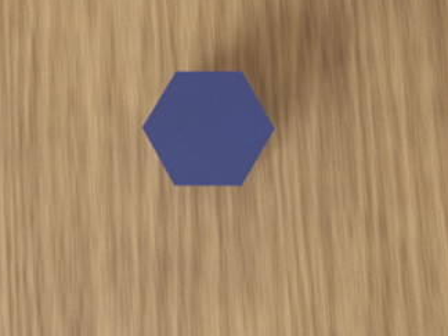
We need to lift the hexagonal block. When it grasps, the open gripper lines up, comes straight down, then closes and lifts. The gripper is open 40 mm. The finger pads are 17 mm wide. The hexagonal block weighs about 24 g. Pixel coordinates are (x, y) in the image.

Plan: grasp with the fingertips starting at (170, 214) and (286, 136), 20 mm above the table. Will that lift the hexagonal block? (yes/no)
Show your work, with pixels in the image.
Way in: clear.
The fingers overlap it by 14 mm from their tips.
Width at the pads: 30 mm
Once gripped, the pads press on it head-on.
Weight: about 24 g
Center of mass: (209, 132), 11 mm horizontally from the middle of where it's gripped
The pads can hold that.
Answer: yes
